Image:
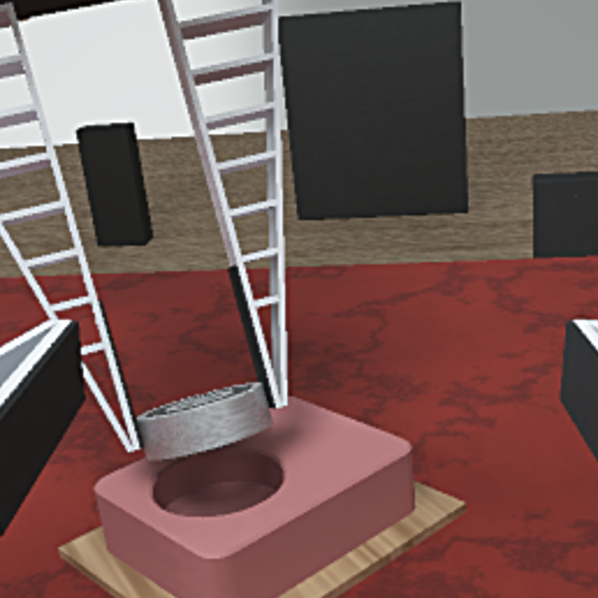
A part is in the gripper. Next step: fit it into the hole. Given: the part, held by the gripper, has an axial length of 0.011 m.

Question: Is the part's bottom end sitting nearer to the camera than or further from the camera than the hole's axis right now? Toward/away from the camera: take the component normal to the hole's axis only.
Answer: Further
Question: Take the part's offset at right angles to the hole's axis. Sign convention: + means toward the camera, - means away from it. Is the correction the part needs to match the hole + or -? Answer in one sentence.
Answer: The correction is +.
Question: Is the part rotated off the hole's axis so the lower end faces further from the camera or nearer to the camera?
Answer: Nearer
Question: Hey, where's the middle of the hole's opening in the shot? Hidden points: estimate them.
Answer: (218, 479)
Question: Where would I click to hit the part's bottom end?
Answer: (210, 439)
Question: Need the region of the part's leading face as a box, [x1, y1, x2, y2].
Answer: [147, 420, 273, 459]
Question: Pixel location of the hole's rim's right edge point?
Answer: (283, 468)
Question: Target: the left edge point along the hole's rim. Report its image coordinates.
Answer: (151, 491)
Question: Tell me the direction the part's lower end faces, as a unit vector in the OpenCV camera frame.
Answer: [0.26, 0.96, 0.09]
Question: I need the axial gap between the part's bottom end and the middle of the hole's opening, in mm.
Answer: 9.6
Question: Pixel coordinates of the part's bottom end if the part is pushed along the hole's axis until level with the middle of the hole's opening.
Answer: (215, 469)
